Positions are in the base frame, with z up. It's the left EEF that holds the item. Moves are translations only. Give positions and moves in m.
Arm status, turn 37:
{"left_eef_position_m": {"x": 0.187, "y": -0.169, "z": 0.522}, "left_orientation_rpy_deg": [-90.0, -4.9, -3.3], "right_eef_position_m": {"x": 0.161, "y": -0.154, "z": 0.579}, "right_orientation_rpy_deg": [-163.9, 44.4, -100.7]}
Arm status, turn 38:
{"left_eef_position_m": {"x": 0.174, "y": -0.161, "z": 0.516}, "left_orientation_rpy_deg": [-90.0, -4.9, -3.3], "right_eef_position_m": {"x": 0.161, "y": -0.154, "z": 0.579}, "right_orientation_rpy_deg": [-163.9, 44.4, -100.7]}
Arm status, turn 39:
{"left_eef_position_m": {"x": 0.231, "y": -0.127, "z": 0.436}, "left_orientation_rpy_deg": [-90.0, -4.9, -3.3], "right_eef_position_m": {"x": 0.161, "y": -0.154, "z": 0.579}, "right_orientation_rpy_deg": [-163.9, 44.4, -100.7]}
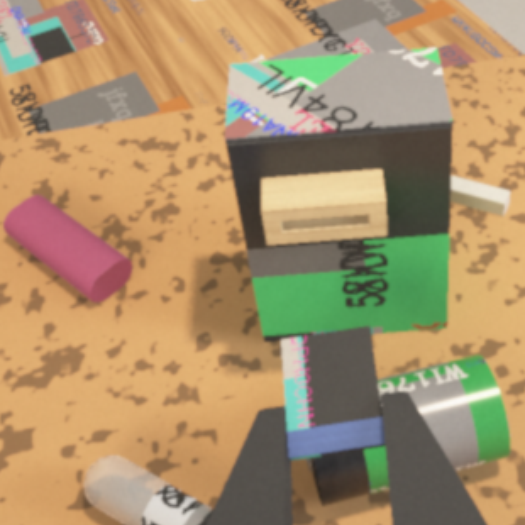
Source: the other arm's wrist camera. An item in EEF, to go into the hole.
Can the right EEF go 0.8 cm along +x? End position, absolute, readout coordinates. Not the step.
{"x": 0.169, "y": -0.154, "z": 0.579}
